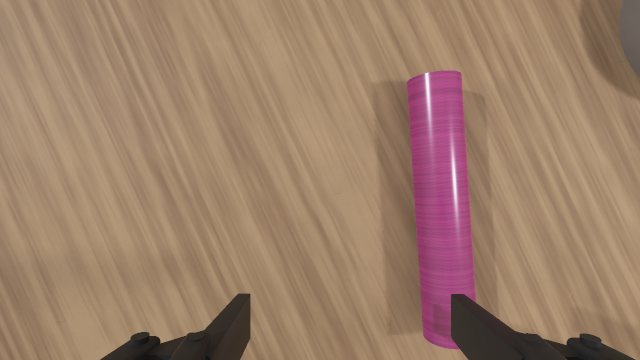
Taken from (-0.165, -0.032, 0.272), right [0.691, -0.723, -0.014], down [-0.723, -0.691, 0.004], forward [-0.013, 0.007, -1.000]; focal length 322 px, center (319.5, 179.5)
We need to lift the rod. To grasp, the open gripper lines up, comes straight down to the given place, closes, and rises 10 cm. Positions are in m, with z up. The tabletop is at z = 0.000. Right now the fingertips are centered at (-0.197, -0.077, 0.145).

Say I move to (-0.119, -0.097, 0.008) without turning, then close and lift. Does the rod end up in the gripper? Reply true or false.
true

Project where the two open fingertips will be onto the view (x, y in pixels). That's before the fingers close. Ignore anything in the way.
(372, 193) and (470, 193)

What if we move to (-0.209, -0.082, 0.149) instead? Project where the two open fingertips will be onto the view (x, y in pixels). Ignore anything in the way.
(237, 352) and (444, 353)

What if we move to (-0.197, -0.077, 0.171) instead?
(231, 350) and (483, 351)
